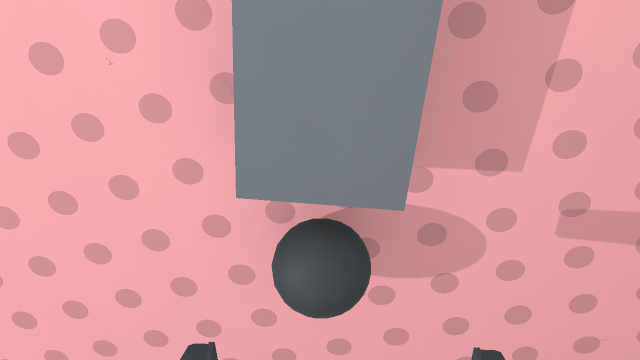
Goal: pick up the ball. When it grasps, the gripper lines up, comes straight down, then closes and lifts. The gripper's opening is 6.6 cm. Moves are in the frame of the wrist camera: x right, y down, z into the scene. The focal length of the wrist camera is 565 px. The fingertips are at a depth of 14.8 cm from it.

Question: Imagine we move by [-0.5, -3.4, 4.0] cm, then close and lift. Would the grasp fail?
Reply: Yes.

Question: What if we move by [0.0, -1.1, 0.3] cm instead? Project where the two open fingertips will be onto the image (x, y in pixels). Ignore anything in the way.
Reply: [219, 309] and [467, 314]

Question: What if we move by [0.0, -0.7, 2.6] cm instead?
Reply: [233, 305] and [447, 309]

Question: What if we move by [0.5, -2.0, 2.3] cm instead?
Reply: [248, 265] and [467, 269]

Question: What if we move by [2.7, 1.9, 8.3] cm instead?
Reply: [320, 338] and [482, 341]
